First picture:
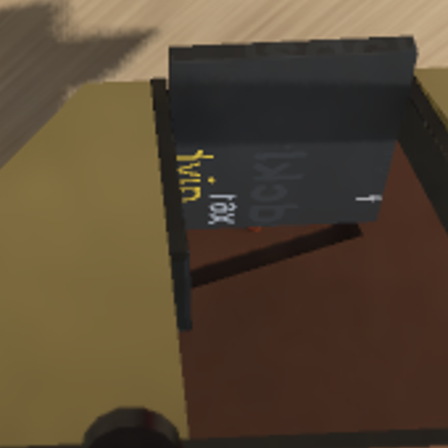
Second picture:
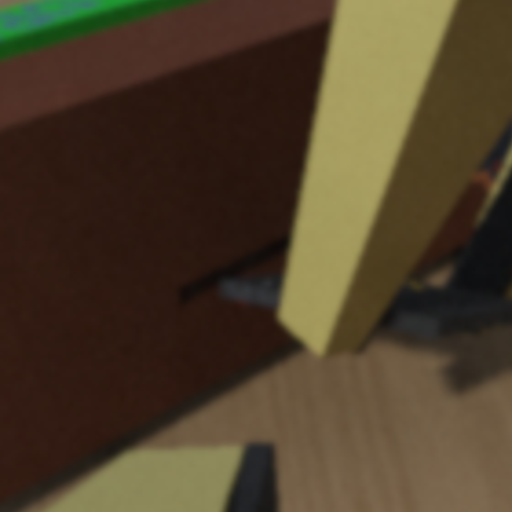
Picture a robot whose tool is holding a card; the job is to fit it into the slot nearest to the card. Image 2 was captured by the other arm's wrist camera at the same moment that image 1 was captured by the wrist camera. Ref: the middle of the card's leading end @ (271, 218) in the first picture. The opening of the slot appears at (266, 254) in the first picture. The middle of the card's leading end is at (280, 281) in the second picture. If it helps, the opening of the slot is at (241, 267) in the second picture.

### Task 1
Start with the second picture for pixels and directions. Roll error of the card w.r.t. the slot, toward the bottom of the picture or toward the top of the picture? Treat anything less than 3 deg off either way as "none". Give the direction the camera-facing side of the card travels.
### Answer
Up
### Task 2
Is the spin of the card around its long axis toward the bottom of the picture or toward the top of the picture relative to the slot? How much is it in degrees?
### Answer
Up, 15 deg
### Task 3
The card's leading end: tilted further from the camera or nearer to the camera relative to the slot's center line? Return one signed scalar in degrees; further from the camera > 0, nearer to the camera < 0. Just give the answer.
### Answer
0
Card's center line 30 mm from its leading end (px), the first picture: (291, 61)
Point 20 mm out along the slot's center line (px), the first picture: (277, 163)
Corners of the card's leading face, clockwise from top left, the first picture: (168, 214), (372, 205), (376, 222), (170, 231)
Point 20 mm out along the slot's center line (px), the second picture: (366, 289)
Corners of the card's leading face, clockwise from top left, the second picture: (220, 279), (336, 268), (335, 283), (219, 296)
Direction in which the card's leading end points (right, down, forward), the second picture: [-0.85, -0.07, 0.52]
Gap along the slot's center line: 6.8 mm
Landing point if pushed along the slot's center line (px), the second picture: (239, 274)
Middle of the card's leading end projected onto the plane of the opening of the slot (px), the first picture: (268, 247)
